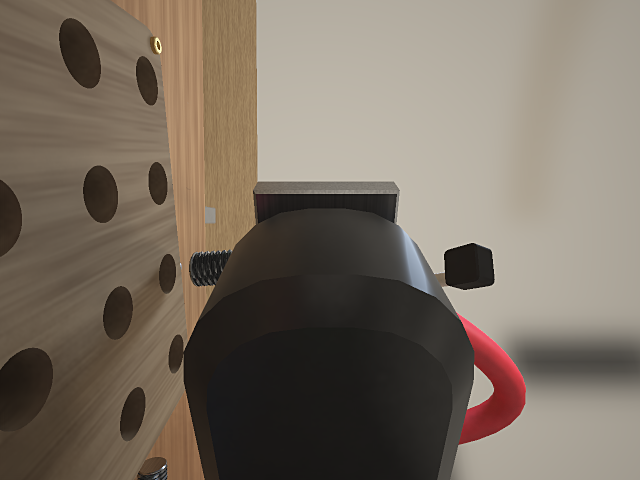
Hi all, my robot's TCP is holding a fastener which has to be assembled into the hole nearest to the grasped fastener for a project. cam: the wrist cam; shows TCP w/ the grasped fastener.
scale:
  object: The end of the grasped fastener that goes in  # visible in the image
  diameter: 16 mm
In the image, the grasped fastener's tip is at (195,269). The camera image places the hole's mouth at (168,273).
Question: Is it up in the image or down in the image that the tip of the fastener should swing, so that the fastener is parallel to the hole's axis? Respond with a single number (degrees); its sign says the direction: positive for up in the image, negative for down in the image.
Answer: 4

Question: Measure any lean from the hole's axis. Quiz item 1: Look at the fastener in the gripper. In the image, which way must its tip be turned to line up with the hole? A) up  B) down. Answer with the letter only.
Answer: A

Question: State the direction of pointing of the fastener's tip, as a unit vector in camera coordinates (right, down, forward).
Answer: [-1.00, 0.07, 0.04]

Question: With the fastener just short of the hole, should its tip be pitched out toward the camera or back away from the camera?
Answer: Out toward the camera

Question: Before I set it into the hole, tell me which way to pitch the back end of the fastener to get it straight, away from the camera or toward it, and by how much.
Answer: Away from the camera by 3°

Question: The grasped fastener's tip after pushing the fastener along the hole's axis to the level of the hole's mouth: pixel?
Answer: (171,269)

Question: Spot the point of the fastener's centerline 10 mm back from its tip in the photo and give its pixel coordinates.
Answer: (217,267)

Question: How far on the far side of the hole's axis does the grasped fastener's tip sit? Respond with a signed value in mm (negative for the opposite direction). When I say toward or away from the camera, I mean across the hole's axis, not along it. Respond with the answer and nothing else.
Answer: 3.1

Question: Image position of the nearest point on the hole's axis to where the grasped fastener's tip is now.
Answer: (193,273)

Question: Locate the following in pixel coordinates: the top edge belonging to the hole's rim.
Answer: (168,253)

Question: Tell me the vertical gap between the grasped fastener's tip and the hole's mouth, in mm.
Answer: 11.0 mm
